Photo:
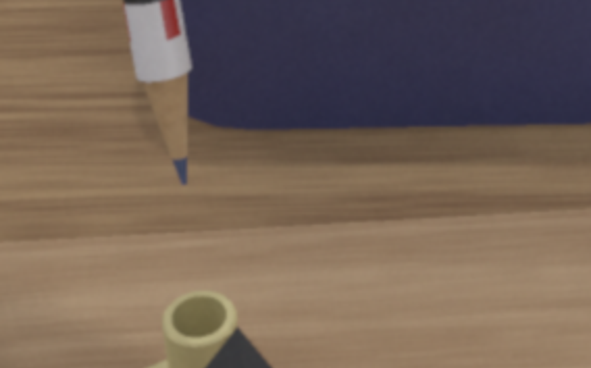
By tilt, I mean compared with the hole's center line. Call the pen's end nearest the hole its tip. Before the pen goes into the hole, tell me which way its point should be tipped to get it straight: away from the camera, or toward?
Away

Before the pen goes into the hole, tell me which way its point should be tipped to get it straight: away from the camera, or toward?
Away

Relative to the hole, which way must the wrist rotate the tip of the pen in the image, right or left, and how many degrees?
Left, 4 degrees

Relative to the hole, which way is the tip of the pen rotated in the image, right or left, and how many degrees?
Right, 4 degrees
